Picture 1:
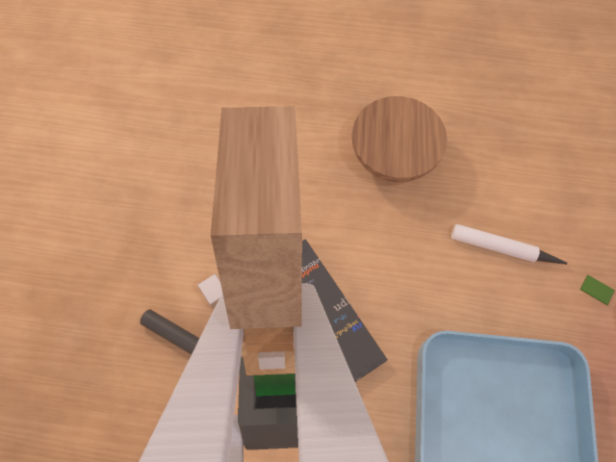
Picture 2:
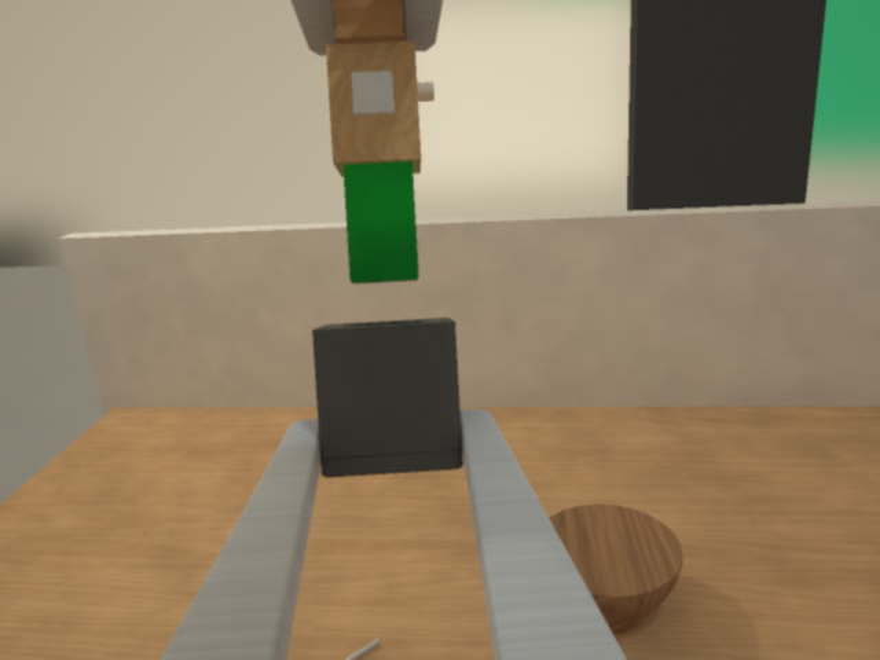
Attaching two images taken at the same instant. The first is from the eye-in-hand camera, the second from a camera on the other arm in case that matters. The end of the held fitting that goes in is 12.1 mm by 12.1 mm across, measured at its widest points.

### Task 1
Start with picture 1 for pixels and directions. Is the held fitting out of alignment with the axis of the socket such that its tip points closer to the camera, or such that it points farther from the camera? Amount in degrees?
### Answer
0.0 degrees
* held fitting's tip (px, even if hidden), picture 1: (275, 377)
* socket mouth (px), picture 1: (275, 387)
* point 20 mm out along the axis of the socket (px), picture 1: (272, 360)
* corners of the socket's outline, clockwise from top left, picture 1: (255, 369), (294, 367), (296, 406), (255, 408)
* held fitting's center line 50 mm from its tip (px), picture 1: (268, 293)
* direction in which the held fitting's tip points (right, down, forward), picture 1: [-0.01, 0.63, 0.77]
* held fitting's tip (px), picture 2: (385, 282)
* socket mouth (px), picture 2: (386, 323)
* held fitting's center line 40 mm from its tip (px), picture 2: (372, 60)
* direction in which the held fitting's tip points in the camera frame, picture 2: [0.05, 1.00, 0.05]
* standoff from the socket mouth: 7.5 mm
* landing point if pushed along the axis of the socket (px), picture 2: (388, 323)
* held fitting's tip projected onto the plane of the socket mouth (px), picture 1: (276, 387)

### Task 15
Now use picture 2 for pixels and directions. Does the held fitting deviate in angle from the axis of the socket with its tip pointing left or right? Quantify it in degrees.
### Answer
left, 0.1 degrees

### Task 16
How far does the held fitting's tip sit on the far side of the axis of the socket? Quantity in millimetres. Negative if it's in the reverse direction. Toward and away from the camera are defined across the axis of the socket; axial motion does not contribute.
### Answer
0.1
